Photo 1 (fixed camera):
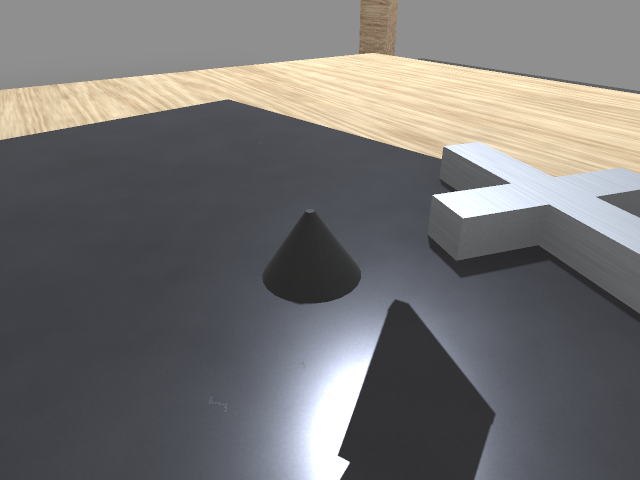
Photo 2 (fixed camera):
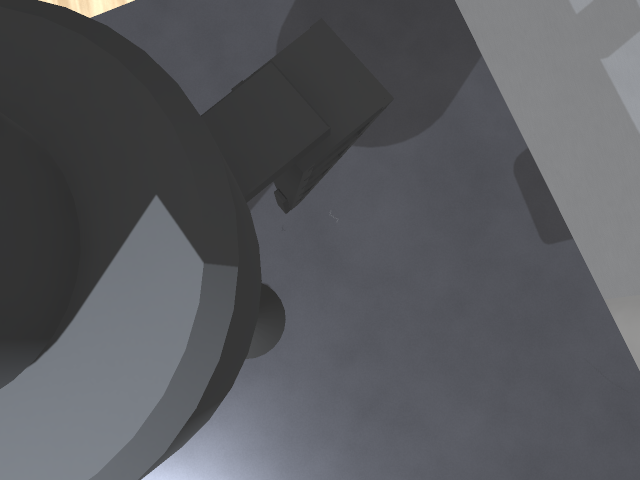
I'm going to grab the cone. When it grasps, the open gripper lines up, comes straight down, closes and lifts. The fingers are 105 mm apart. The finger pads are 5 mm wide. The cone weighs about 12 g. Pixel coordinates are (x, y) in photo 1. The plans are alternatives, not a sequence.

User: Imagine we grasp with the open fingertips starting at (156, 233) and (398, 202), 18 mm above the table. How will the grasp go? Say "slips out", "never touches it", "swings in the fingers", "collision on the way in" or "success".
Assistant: never touches it

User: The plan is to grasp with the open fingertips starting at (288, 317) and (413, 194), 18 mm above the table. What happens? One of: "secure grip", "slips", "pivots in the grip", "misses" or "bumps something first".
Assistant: misses
